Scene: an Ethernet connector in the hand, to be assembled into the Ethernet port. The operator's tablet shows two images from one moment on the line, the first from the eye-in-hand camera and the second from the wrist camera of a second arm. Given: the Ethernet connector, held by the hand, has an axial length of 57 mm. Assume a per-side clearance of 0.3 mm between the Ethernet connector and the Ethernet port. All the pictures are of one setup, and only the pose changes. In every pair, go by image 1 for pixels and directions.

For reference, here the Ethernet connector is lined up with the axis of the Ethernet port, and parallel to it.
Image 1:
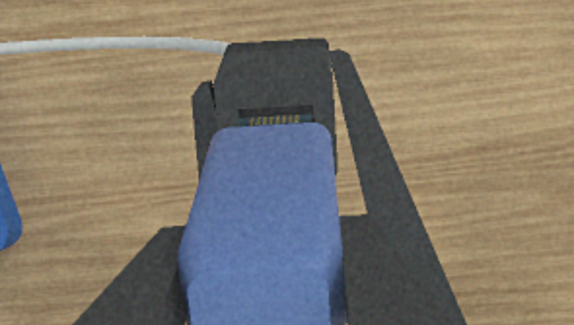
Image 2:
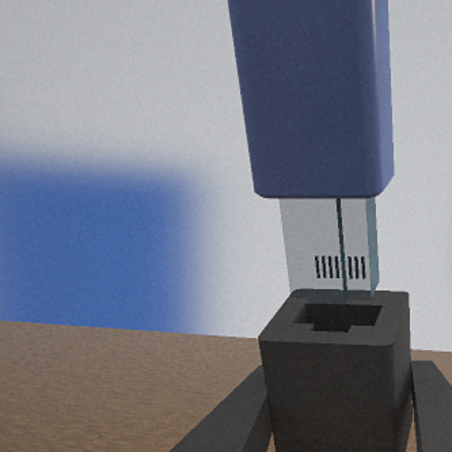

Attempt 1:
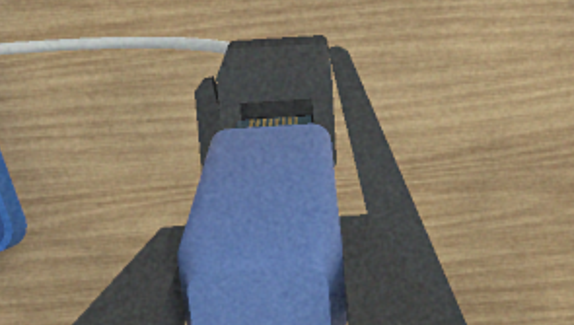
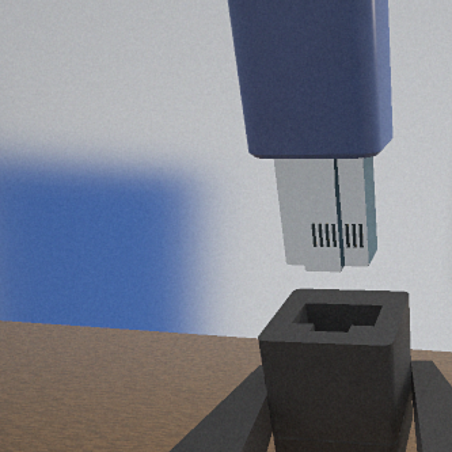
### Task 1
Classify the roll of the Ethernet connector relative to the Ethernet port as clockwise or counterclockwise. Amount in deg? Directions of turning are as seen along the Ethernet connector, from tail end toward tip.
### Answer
0°
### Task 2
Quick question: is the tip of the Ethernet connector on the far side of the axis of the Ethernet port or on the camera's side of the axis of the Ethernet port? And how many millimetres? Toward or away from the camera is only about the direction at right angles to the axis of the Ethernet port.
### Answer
0.0 mm
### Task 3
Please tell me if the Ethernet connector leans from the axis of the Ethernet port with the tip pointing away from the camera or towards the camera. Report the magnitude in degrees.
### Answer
0°
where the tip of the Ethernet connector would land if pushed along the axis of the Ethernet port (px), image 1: (277, 121)

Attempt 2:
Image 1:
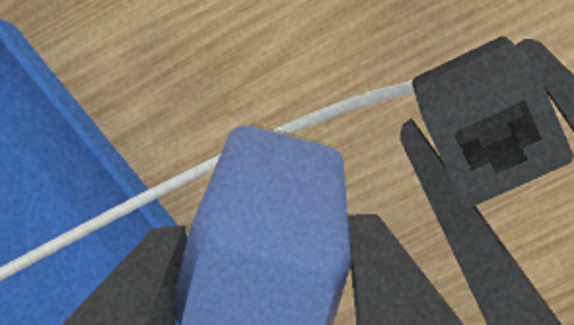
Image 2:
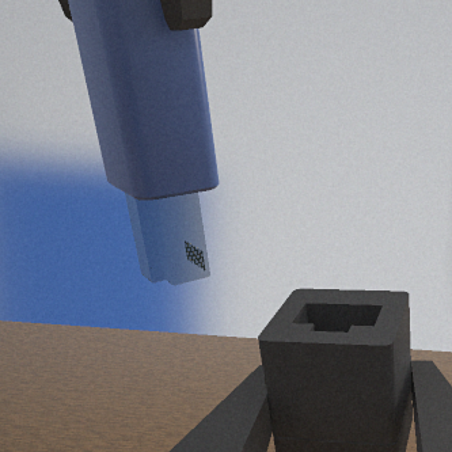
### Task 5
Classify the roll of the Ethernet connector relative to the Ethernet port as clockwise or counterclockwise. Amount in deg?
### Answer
clockwise, 42°
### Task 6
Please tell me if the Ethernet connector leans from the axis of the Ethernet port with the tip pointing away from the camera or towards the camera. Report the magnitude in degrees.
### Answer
away, 1°
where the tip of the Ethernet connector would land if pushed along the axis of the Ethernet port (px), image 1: (283, 149)
